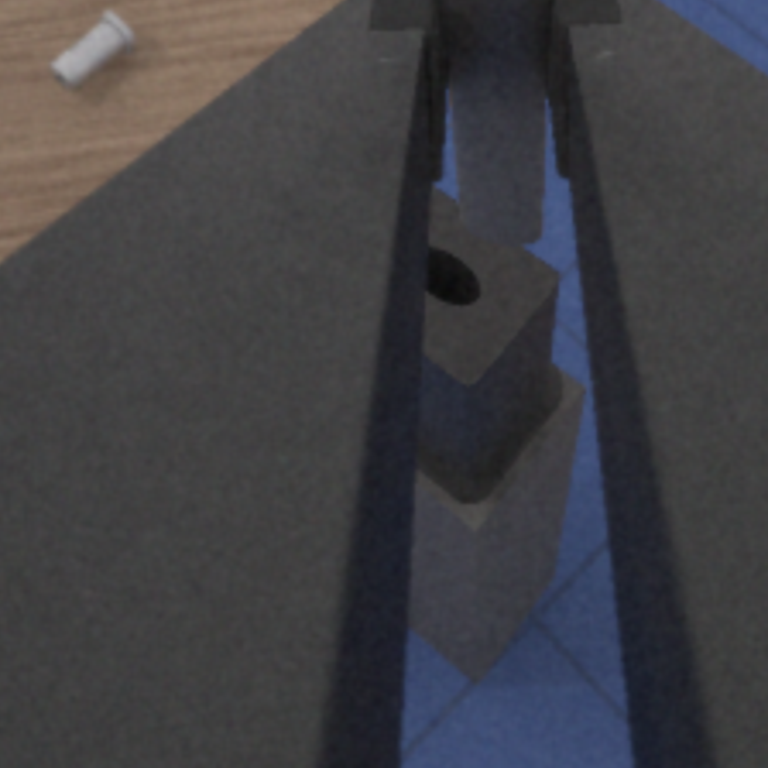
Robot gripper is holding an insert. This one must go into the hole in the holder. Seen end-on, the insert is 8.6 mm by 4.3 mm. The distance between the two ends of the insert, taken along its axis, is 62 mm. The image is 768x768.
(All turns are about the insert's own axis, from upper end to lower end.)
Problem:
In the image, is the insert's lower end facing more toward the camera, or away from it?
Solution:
Away
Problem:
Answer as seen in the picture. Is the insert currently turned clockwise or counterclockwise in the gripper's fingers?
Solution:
Clockwise
